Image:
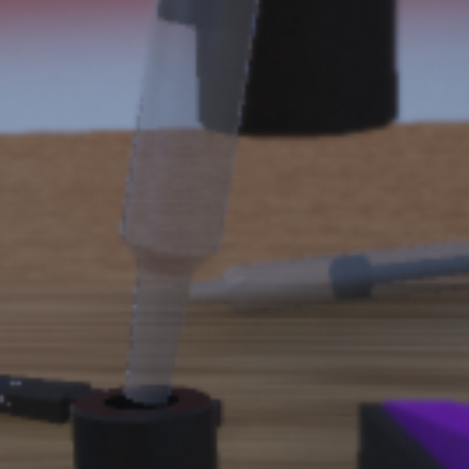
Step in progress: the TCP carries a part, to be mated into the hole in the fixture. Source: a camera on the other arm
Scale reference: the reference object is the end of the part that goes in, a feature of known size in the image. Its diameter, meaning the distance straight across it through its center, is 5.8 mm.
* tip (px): [146, 397]
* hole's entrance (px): [141, 400]
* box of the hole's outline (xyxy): [103, 392, 179, 409]
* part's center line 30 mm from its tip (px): [187, 125]
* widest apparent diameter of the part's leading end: 44 px
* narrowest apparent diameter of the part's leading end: 14 px
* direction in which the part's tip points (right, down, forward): [-0.11, 0.97, 0.19]

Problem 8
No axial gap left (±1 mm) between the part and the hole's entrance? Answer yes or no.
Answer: yes
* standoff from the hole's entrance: 0.7 mm
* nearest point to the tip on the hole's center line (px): [141, 394]
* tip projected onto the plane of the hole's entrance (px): [146, 403]

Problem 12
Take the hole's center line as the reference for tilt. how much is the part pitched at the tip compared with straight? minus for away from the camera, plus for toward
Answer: -6°

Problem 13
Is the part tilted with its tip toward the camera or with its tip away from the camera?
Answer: It's tilted 6° with its tip away from the camera.

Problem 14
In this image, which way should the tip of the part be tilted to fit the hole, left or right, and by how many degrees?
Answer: Right, 12 degrees

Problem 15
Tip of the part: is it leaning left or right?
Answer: Left.

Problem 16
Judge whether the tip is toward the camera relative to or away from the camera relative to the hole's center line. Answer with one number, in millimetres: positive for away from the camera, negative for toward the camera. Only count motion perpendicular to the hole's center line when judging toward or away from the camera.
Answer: -1.3

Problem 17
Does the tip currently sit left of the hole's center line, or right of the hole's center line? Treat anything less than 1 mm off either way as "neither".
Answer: neither
